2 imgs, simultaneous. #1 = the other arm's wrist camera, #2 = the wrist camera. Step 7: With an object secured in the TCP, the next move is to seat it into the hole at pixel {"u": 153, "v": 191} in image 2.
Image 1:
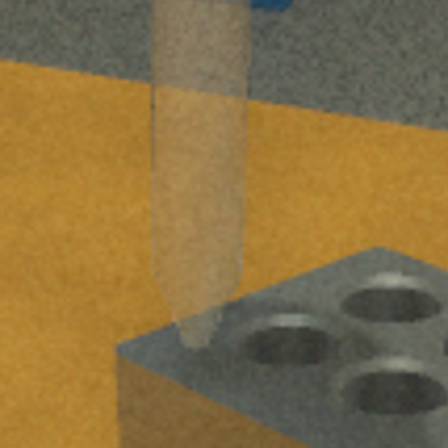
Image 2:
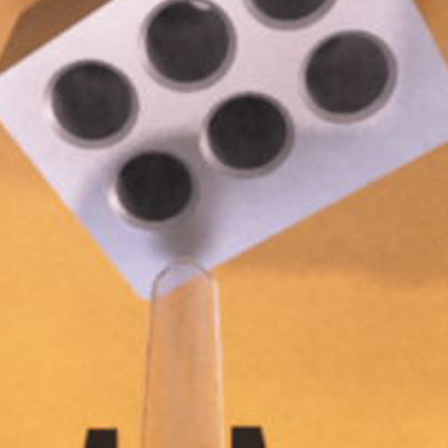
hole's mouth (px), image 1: [289, 339]
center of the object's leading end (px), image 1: [196, 344]
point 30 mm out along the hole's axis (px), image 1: [288, 160]
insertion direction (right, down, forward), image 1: [0.00, 0.87, 0.50]
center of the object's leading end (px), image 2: [185, 263]
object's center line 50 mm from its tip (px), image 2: [182, 403]
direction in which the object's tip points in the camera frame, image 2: [0.04, -0.49, 0.87]
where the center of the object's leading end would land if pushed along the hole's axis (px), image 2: [185, 255]
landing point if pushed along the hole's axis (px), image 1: [196, 366]
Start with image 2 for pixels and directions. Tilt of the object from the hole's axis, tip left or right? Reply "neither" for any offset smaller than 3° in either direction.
neither
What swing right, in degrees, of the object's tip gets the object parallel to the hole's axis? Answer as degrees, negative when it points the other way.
-1
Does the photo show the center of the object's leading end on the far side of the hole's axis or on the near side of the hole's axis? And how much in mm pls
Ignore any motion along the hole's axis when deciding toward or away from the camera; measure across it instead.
far side, 15.8 mm
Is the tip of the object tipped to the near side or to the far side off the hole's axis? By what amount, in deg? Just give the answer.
far side, 2°
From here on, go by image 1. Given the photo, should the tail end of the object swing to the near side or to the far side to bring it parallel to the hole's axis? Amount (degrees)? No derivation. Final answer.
near side, 1°
